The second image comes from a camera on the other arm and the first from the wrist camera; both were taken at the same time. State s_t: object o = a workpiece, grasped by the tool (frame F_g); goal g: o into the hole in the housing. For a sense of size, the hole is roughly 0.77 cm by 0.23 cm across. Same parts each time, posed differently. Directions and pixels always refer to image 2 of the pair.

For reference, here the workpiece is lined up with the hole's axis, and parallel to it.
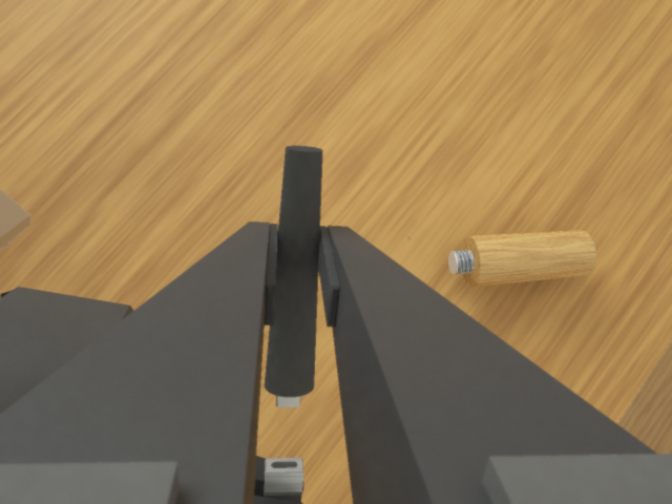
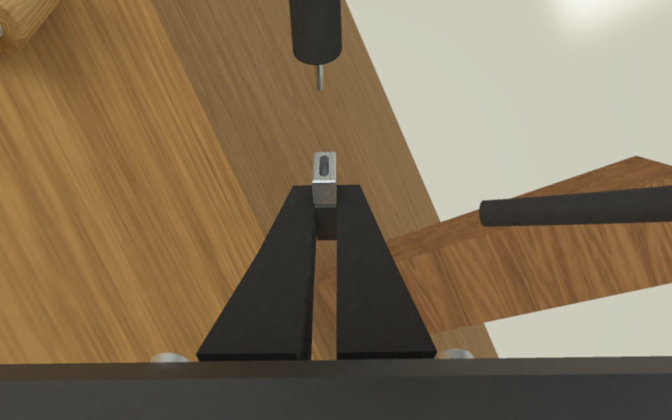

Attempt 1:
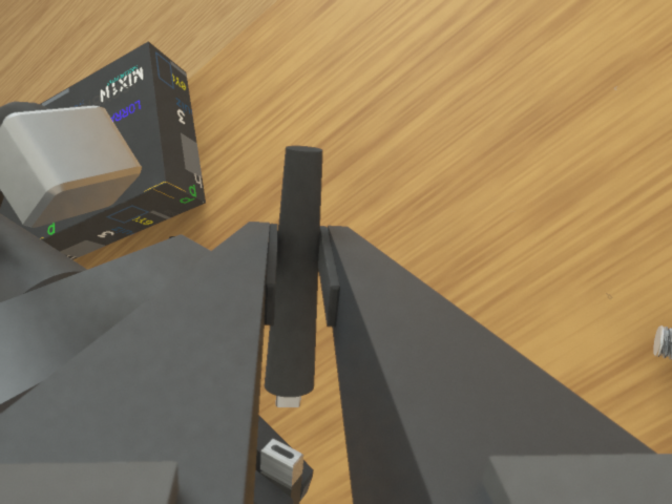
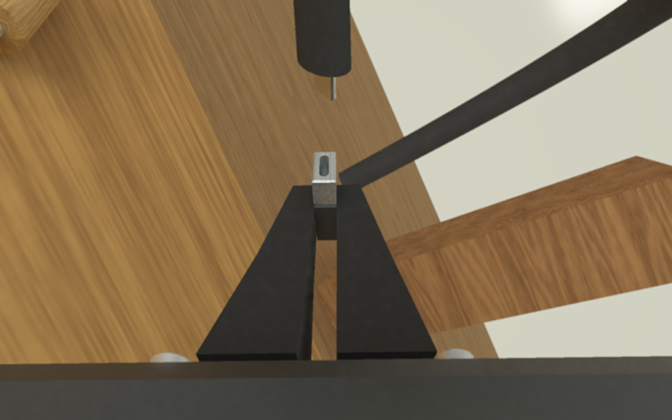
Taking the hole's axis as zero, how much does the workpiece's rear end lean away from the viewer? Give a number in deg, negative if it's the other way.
0

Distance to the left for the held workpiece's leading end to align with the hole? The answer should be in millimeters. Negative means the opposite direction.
1

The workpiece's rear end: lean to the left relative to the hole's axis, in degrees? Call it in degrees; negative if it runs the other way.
0

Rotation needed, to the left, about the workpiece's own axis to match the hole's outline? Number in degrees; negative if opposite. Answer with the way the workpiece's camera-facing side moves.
35

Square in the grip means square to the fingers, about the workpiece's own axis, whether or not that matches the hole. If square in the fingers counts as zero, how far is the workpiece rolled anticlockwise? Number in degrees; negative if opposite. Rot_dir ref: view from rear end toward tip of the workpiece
0

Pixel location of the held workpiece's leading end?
(325, 93)

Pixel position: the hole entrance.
(324, 165)

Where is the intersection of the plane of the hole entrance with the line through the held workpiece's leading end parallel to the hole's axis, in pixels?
(328, 161)

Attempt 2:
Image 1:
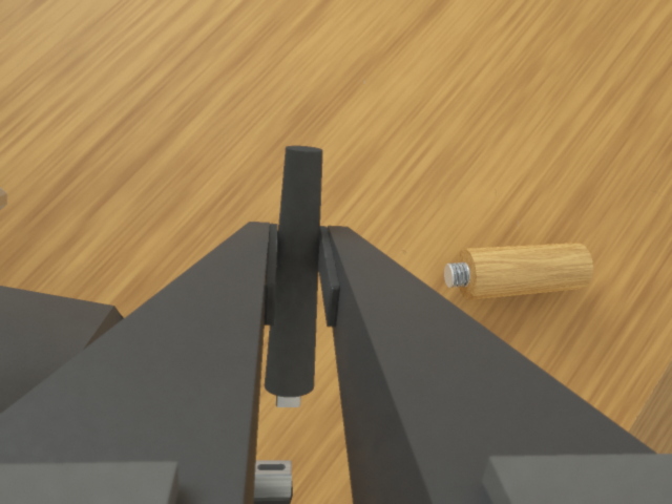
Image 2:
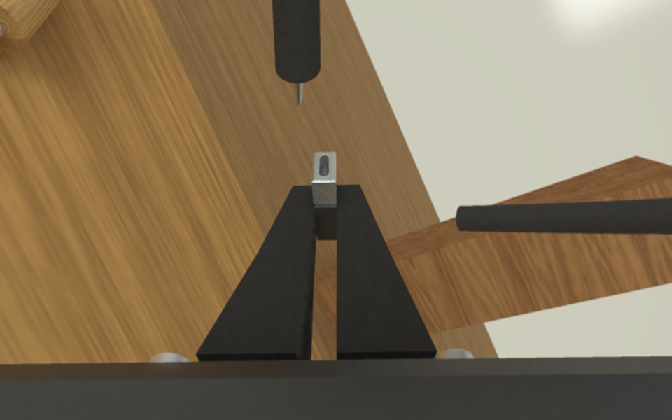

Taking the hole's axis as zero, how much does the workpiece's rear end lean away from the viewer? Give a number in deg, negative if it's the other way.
-1

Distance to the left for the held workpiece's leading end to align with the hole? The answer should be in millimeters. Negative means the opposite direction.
-4

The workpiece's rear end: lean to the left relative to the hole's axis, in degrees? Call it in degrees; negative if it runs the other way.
-4

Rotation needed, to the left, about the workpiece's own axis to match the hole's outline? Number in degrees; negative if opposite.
0

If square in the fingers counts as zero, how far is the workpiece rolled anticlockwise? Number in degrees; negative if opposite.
0

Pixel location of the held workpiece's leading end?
(299, 96)

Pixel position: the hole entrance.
(324, 165)

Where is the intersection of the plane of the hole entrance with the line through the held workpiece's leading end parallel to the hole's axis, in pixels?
(305, 156)

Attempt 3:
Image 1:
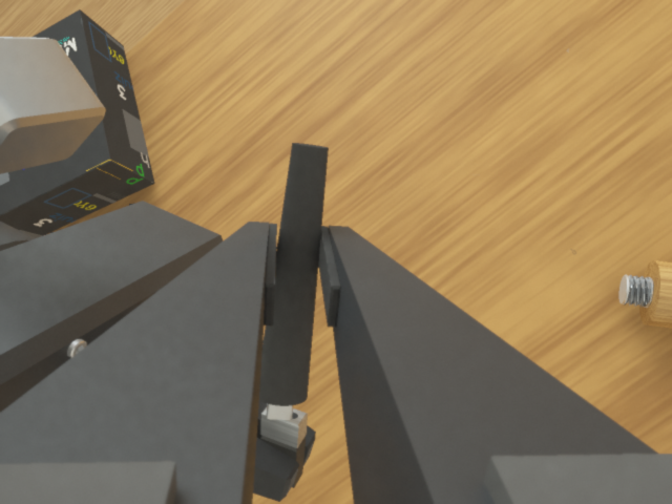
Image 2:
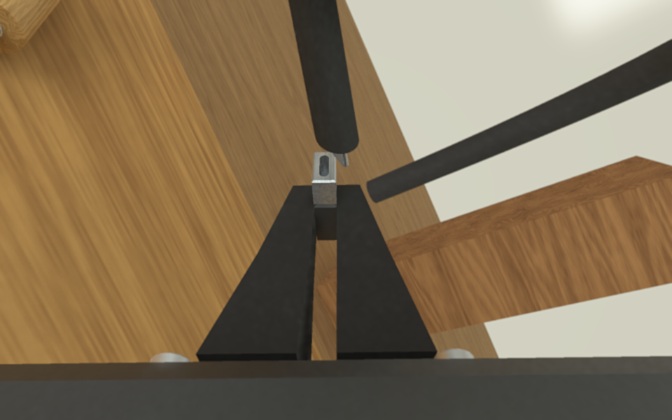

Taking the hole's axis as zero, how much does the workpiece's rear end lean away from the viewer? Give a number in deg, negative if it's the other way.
0

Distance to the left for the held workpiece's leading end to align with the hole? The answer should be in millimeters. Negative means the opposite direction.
4

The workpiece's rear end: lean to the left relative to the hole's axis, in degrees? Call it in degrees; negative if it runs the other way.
7

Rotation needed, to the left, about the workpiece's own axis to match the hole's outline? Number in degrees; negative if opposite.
27

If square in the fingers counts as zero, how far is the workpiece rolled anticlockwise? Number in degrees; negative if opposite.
0

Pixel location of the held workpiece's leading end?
(340, 159)

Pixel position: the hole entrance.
(324, 165)

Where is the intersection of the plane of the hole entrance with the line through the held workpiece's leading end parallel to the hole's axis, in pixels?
(340, 164)

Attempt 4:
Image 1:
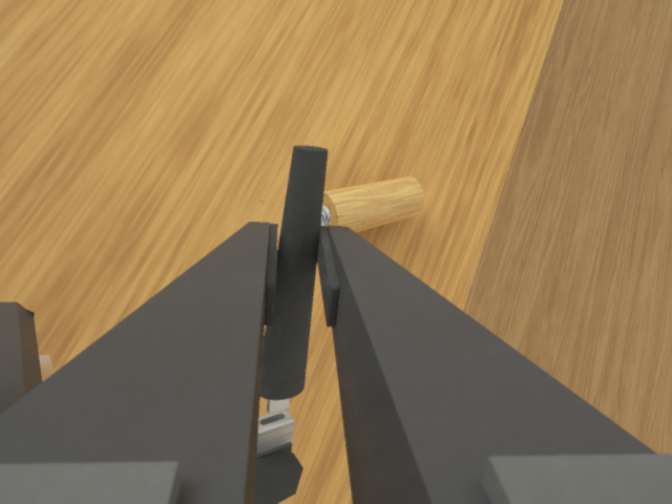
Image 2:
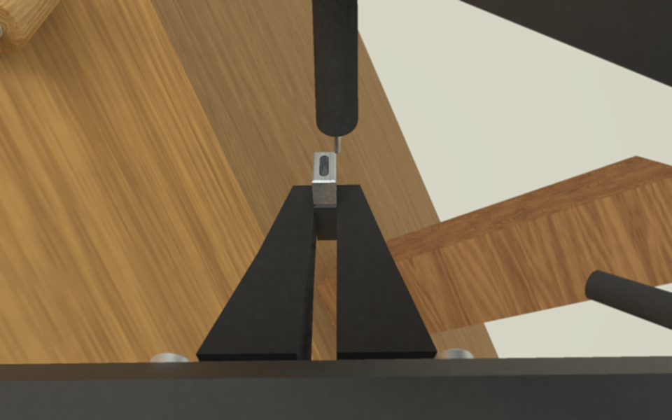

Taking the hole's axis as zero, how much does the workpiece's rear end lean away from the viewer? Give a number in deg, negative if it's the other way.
2

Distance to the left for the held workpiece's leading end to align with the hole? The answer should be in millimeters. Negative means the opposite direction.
3

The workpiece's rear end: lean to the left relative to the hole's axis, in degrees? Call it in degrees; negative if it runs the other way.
0

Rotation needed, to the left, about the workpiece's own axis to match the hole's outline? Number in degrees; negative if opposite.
-3

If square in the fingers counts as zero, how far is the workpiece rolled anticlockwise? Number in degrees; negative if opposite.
24

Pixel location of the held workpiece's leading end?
(337, 145)

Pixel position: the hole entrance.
(324, 165)

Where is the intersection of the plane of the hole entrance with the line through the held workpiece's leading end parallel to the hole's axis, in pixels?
(338, 166)
